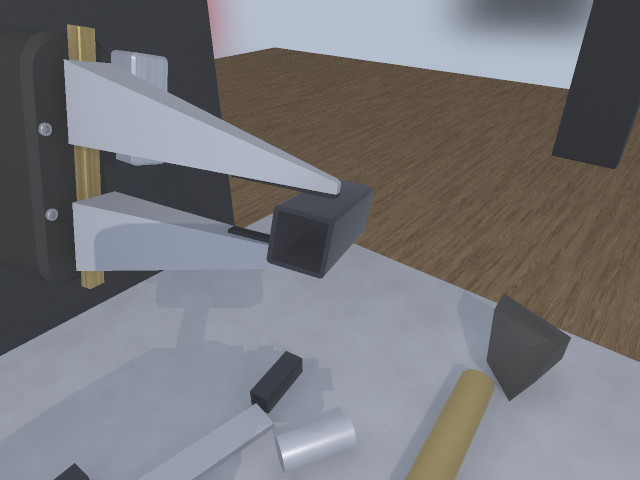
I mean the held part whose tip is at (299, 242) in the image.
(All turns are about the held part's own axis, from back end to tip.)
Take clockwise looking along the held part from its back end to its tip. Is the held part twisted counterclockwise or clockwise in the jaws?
counterclockwise
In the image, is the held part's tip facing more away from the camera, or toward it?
toward
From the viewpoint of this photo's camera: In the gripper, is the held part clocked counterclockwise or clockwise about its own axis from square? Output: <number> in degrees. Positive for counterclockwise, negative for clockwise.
-2
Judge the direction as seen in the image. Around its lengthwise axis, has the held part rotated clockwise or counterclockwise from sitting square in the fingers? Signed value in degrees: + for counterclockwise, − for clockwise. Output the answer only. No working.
-2
